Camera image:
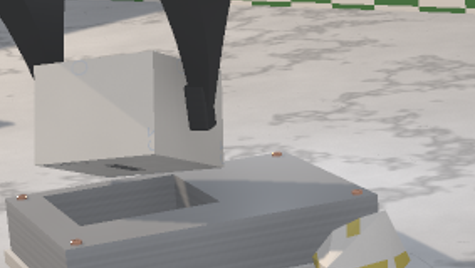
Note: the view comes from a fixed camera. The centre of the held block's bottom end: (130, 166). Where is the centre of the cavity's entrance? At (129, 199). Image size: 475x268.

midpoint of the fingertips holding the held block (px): (131, 126)
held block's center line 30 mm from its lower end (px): (129, 87)
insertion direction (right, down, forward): [0.10, 0.98, 0.18]
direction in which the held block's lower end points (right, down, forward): [0.02, 0.99, -0.16]
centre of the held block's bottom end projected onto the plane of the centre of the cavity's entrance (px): (133, 198)
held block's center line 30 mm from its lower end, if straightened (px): (122, 88)
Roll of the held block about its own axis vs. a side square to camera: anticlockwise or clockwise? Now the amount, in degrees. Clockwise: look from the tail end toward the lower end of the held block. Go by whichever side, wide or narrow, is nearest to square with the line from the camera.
clockwise, 31°
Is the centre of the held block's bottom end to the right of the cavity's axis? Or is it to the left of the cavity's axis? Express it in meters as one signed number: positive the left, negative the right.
-0.002
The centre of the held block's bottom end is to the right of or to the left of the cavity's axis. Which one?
right
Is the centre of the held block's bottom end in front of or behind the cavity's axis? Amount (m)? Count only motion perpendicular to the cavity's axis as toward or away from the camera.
Hard to tell from this view: somewhere between 0.004 m in front and 0.008 m behind. I'd look again from closer, or from another side.
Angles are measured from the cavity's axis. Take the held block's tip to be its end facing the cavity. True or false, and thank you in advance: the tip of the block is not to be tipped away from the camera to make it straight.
False
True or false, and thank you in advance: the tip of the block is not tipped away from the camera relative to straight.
True
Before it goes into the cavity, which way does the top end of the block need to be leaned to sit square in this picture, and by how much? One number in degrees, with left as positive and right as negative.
5°
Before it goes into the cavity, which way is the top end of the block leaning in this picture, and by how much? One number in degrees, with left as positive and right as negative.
-5°
